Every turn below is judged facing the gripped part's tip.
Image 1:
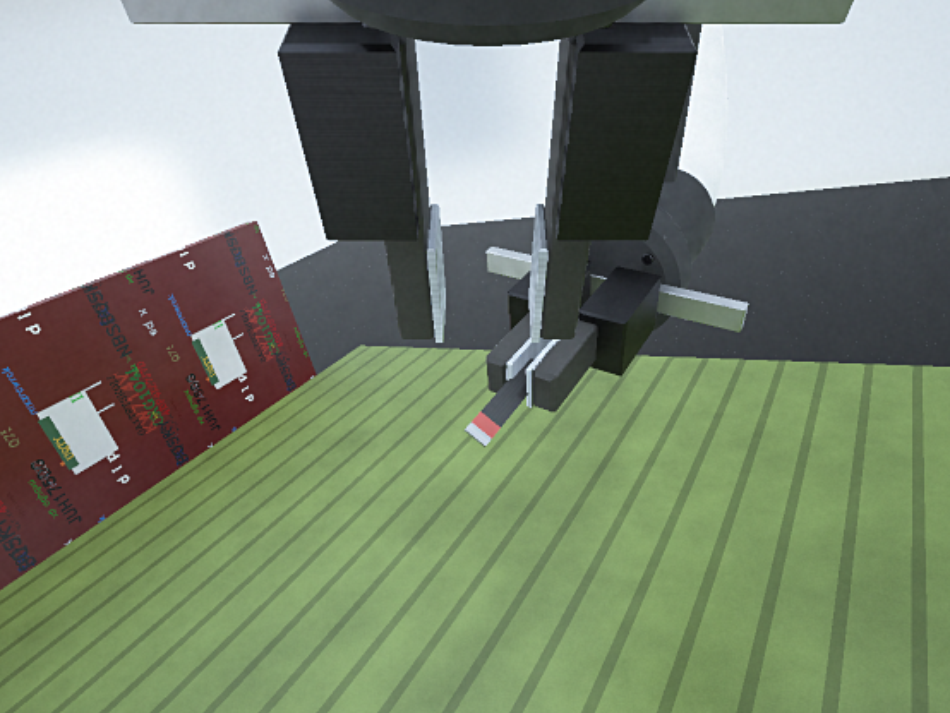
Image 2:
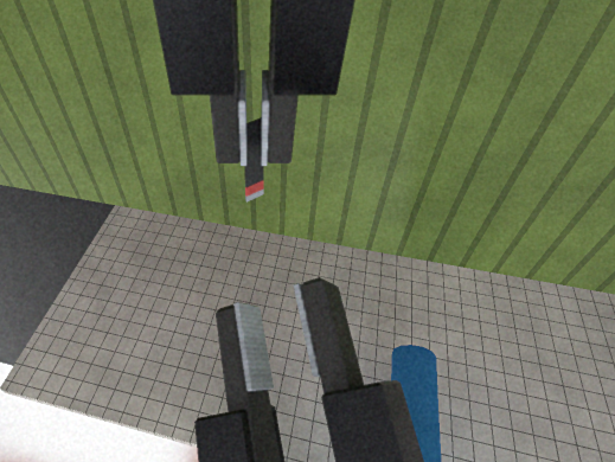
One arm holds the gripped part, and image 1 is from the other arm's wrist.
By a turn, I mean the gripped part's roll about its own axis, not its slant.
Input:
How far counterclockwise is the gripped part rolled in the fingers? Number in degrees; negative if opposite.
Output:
-29.3
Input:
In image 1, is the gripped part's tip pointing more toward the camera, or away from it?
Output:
Toward
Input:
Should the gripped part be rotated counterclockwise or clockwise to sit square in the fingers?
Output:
Counterclockwise
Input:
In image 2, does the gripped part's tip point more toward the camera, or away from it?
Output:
Away
